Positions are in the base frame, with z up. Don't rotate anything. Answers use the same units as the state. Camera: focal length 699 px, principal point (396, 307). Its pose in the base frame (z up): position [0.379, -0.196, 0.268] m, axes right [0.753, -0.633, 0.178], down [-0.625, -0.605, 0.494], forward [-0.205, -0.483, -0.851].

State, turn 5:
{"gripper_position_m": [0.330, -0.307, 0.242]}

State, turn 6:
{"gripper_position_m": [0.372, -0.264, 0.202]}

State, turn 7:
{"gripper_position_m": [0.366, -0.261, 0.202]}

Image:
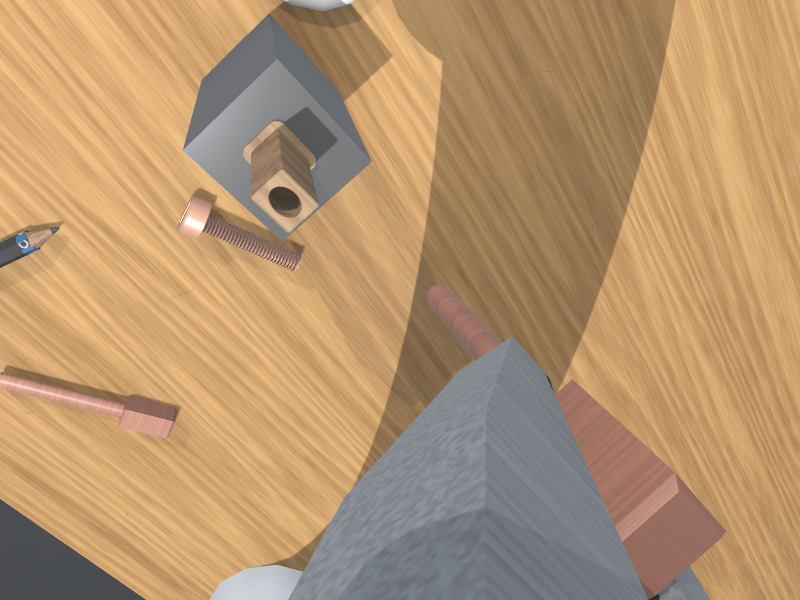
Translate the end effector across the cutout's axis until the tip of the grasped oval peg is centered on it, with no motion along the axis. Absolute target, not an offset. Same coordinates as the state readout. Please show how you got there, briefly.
Now at [0.366, -0.261, 0.202]
Move by [-0.016, 0.023, 0.000]
x: 0.366 - 0.016 = 0.350
y: -0.261 + 0.023 = -0.238
z: 0.202 + 0.000 = 0.202
So: [0.350, -0.238, 0.202]
